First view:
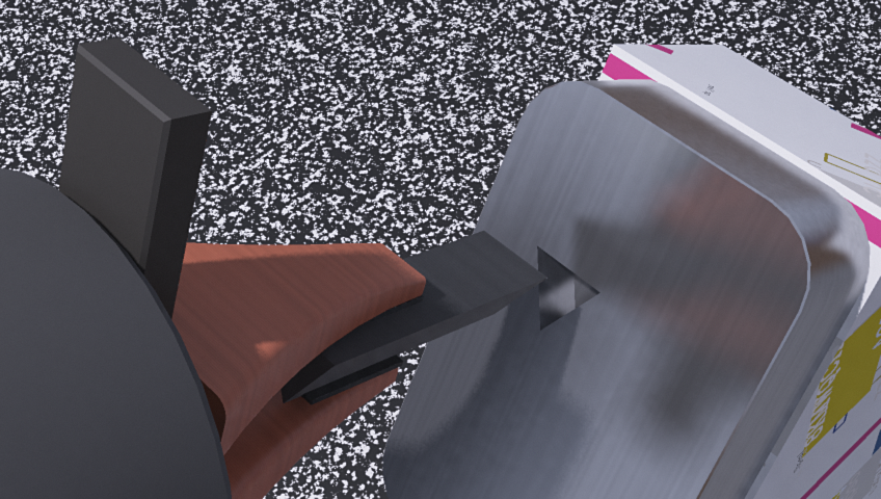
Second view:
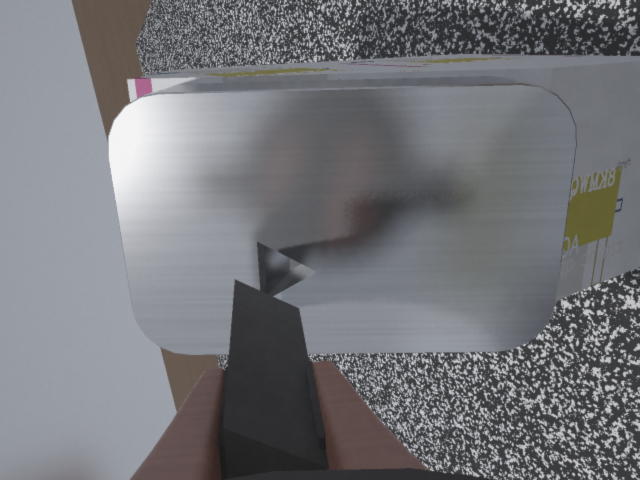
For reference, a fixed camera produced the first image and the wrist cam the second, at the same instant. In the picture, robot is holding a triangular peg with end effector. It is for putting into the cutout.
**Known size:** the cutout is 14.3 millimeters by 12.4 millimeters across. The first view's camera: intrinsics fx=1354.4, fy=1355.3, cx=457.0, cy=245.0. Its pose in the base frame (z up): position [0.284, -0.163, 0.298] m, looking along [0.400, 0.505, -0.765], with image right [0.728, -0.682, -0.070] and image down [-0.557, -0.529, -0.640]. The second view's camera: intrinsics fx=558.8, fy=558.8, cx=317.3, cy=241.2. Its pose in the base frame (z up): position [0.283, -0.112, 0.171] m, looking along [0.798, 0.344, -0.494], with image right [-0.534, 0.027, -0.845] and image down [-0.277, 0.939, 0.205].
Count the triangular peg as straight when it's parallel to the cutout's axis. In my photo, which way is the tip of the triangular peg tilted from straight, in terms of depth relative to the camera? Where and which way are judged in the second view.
Away from the camera

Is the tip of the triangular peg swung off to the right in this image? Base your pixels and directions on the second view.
No.

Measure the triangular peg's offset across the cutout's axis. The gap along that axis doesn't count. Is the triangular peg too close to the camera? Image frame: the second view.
No.
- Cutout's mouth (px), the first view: (558, 289)
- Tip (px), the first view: (508, 274)
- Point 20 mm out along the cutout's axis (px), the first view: (482, 307)
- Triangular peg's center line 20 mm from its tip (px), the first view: (422, 308)
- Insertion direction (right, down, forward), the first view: [0.64, -0.11, 0.76]
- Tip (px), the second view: (257, 311)
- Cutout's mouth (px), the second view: (278, 272)
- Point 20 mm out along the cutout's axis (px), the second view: (268, 316)
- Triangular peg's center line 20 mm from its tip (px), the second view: (259, 364)
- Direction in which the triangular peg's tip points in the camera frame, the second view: [-0.11, -0.31, 0.94]
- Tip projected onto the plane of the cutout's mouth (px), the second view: (264, 285)
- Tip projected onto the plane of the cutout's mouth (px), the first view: (553, 265)

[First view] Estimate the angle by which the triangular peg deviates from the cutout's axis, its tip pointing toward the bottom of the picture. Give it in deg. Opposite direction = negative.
-7

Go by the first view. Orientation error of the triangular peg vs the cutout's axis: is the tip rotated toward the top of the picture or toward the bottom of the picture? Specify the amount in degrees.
Up, 7 degrees
